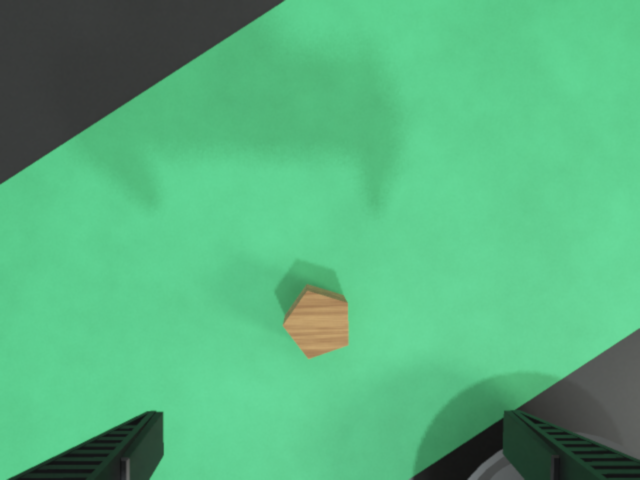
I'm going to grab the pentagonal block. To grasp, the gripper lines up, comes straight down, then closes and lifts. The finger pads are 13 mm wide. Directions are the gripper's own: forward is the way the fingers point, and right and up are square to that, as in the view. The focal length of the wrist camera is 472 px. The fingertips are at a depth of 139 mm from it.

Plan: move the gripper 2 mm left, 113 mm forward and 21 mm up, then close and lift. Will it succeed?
Yes
